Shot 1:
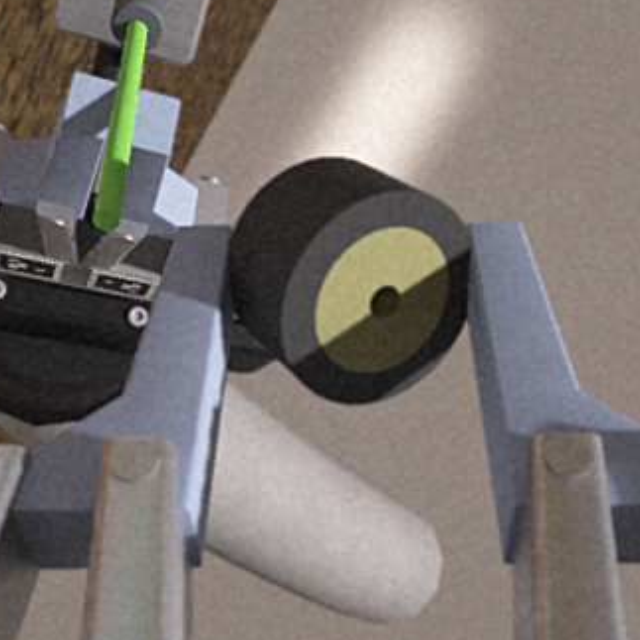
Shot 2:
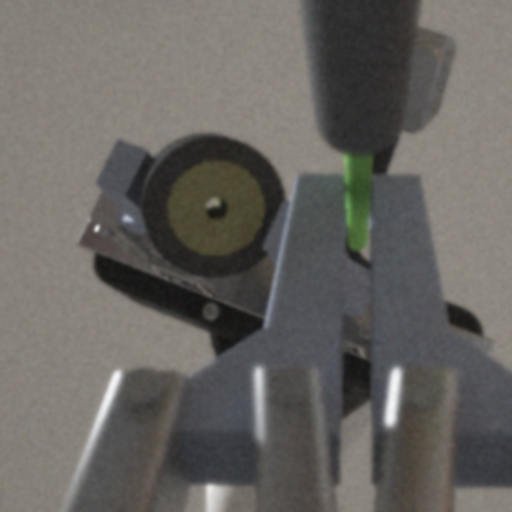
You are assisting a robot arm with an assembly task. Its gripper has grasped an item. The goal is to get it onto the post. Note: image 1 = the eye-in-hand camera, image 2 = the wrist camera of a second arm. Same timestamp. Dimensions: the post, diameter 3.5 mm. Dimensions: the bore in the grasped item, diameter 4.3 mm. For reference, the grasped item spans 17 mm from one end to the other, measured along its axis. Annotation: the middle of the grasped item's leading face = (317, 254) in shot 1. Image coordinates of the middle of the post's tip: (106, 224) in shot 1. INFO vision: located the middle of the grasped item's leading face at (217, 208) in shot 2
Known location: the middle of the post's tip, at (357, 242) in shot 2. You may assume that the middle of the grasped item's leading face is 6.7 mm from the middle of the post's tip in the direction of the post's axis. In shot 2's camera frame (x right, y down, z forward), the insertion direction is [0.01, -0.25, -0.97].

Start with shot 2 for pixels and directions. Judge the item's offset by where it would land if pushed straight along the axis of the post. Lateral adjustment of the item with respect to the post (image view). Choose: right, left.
Right
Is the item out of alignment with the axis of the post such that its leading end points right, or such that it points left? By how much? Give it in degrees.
right, 9°
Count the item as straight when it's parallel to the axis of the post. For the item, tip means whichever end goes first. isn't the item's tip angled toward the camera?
yes
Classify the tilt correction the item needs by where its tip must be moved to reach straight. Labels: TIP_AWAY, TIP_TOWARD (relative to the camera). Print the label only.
TIP_AWAY
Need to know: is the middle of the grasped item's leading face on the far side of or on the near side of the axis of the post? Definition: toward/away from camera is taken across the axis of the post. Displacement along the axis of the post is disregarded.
far side
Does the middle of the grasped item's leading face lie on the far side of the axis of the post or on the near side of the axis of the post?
far side
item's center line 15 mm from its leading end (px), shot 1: (376, 296)
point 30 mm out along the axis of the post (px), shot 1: (79, 390)
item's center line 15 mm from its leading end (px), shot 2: (207, 199)
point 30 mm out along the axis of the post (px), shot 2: (357, 275)
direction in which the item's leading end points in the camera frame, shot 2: [0.30, 0.15, -0.94]
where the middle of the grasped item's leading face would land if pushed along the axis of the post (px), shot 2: (211, 198)
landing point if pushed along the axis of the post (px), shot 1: (313, 224)
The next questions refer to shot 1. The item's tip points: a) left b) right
a
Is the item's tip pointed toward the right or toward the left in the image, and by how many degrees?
Toward the left, 23°
